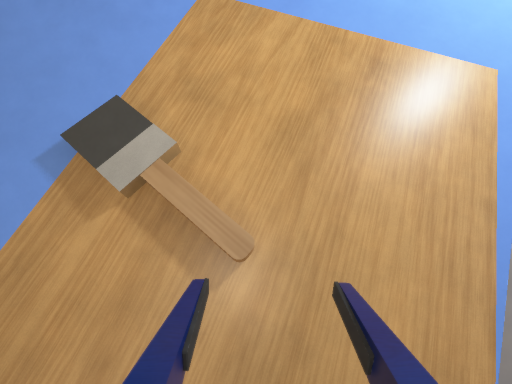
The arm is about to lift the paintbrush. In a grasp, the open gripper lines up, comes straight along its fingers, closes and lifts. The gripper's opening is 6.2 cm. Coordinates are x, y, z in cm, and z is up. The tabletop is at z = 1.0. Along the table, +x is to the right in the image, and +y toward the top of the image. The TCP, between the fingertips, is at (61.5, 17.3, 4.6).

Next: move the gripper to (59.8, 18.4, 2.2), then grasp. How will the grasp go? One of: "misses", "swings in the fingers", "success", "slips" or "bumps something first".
misses

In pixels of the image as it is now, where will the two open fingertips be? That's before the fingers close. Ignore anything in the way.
(188, 267) and (291, 269)

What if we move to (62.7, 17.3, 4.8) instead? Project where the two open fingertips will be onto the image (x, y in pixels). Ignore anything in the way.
(233, 285) and (359, 288)
